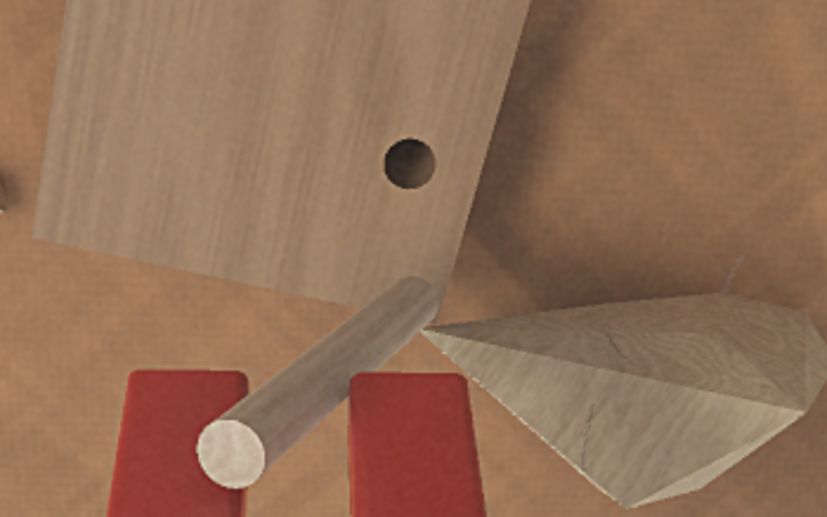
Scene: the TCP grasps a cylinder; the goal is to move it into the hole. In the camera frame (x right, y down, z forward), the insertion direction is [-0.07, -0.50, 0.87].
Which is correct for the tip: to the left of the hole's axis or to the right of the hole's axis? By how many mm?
2.7 mm left
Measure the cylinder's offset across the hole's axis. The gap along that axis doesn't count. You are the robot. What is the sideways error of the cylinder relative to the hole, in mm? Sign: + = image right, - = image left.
-2.7 mm
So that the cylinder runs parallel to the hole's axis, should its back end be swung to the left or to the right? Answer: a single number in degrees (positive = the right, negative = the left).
18
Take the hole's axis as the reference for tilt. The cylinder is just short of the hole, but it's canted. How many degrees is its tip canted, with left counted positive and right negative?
-18°
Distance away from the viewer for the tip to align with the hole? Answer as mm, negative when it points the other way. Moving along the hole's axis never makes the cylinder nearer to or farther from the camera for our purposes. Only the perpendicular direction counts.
-13.6
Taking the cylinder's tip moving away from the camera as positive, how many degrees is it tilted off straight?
12°
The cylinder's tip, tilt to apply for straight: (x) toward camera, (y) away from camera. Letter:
x
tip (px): [412, 301]
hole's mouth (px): [409, 164]
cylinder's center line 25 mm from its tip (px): [353, 351]
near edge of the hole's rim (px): [405, 138]
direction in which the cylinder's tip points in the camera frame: [0.28, -0.34, 0.90]
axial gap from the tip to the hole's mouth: 15.1 mm
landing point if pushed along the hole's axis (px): [406, 259]
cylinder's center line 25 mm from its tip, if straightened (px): [425, 385]
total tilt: 22°
